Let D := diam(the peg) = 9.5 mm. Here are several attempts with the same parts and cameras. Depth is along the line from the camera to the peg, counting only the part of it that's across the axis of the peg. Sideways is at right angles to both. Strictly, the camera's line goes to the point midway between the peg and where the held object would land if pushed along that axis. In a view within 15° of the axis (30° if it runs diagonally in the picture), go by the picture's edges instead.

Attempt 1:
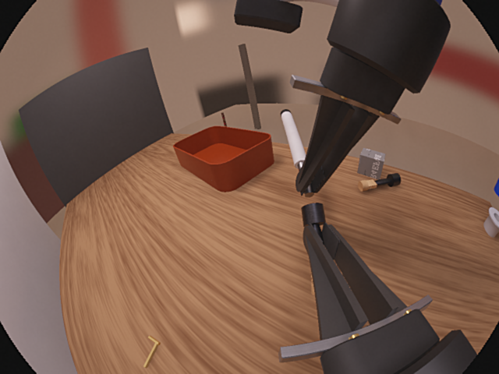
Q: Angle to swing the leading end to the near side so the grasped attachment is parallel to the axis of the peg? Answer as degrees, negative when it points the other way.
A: -10.4
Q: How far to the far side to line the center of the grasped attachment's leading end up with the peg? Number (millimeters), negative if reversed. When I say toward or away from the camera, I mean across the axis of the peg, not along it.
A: 0
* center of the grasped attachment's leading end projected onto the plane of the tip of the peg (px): [309, 195]

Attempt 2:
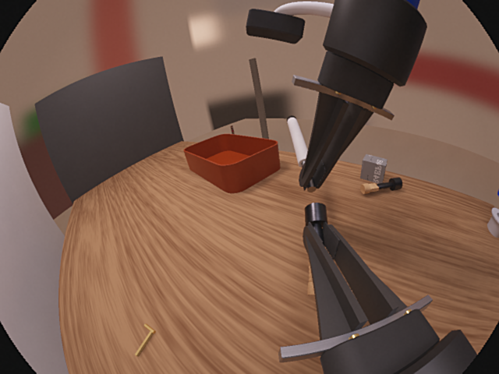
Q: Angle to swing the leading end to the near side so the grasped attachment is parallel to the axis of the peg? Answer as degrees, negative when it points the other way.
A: -3.0
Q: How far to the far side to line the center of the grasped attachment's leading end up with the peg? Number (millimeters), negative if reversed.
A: -2
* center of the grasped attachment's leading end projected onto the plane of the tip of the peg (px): [311, 190]

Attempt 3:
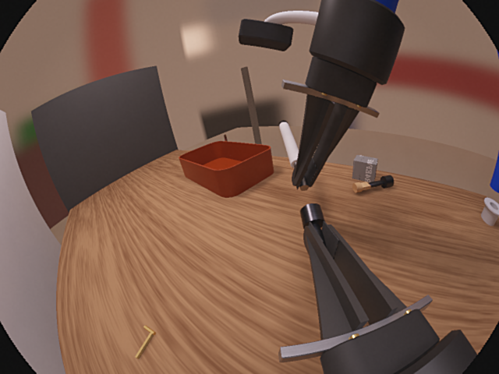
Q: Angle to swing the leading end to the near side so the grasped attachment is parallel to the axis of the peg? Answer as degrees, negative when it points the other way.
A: 0.0
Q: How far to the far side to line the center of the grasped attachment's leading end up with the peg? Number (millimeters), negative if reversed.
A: 0
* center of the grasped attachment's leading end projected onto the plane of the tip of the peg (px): [304, 188]

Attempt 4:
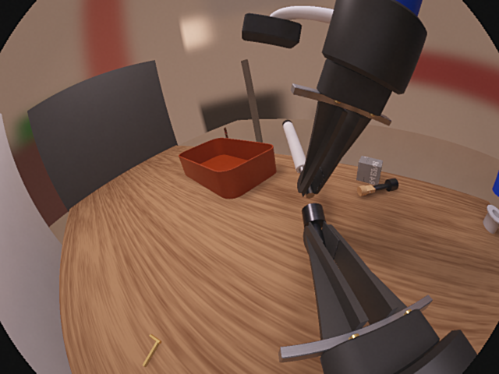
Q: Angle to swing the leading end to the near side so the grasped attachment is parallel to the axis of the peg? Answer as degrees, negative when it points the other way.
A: 1.9
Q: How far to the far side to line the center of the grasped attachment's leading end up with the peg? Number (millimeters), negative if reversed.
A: 2
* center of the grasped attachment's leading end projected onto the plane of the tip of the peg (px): [308, 195]

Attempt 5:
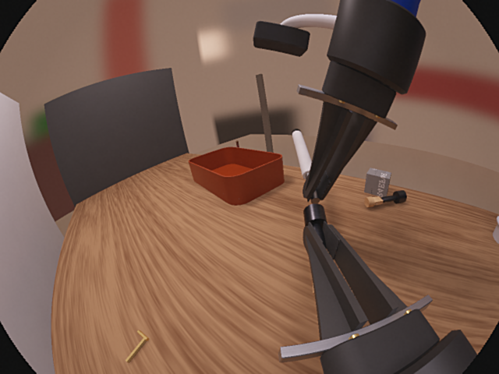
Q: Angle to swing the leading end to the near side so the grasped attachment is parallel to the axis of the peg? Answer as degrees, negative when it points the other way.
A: 1.9
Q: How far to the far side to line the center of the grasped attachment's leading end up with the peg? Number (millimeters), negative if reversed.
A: -1
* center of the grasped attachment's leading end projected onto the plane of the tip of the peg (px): [312, 202]

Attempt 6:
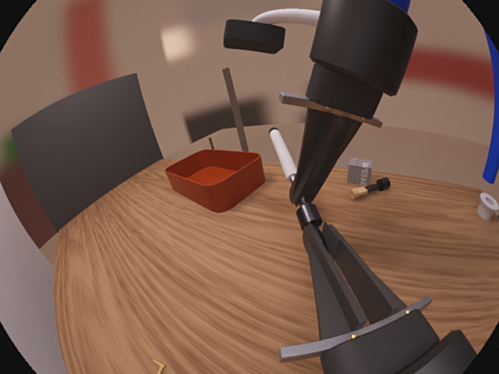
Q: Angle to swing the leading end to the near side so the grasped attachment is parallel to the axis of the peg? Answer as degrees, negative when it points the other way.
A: -1.0
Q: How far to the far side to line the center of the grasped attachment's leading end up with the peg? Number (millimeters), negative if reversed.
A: 4
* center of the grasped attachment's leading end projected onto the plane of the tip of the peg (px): [303, 203]

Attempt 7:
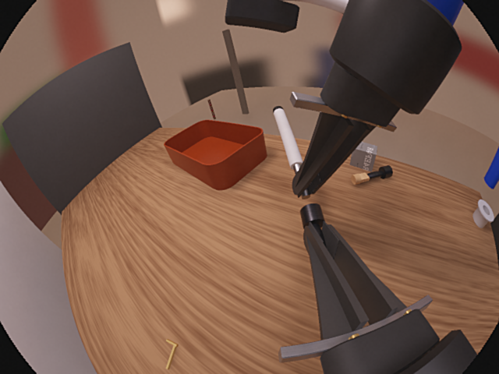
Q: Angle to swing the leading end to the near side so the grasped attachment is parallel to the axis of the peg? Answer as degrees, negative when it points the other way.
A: 13.9
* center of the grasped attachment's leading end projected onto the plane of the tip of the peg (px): [306, 196]

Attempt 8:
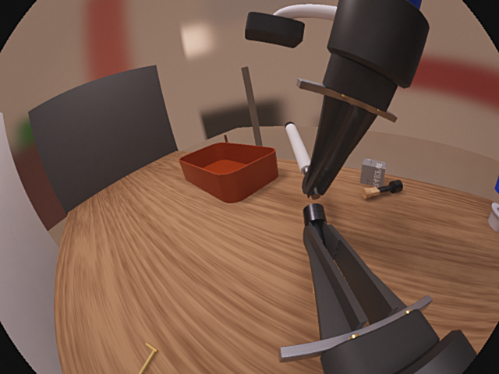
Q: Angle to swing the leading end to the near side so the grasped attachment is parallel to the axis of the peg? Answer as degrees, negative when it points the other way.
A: 3.3
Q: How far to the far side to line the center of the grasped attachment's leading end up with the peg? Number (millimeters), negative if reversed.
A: -4
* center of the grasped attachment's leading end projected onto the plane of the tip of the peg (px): [310, 200]
